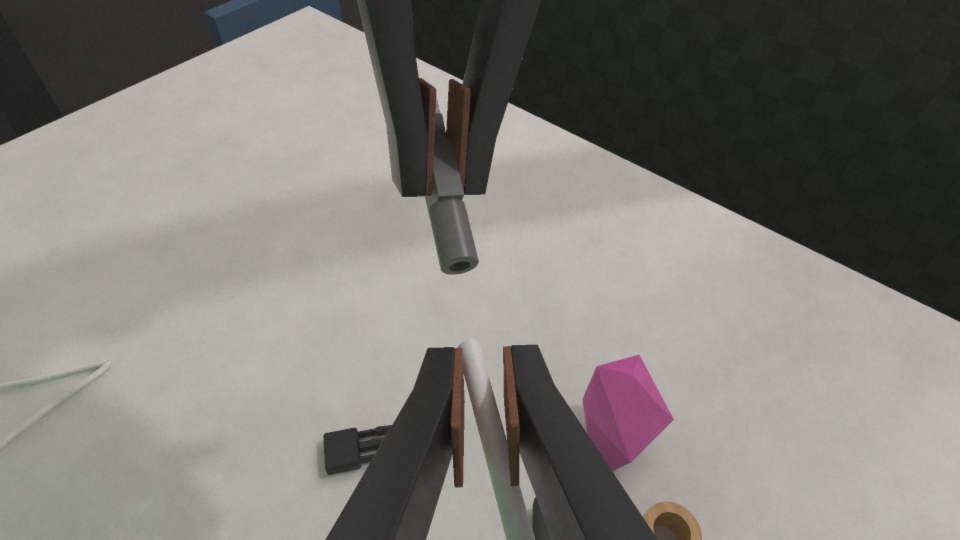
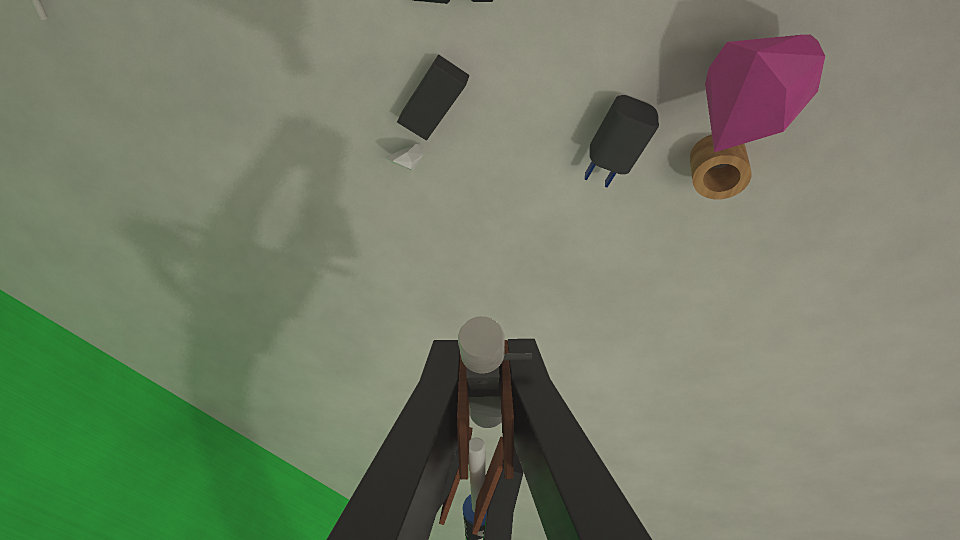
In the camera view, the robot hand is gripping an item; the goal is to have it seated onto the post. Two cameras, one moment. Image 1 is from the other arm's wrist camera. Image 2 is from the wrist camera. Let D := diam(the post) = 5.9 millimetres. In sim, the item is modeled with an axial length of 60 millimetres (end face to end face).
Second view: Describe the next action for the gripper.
Tilt the item's rear end 12° to the far side, pivoting on its leading end. Shift the item 3.9 mm left. Then guide it straight on.
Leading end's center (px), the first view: (460, 266)
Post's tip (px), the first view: (467, 343)
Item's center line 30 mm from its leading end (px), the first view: (439, 178)
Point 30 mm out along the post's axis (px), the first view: (443, 254)
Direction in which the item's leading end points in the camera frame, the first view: [0.22, 0.89, -0.39]
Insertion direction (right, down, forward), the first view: [0.24, 0.79, -0.57]
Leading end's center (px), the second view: (487, 409)
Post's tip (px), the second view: (476, 445)
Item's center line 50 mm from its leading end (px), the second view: (482, 352)
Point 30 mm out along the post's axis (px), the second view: (474, 403)
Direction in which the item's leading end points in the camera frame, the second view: [0.03, 0.46, 0.89]
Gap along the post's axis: 25.3 mm
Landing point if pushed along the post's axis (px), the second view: (488, 444)
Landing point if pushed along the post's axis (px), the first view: (481, 342)

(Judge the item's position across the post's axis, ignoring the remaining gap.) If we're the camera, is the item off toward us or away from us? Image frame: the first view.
away from us

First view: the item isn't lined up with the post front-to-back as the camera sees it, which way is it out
back, away from the camera
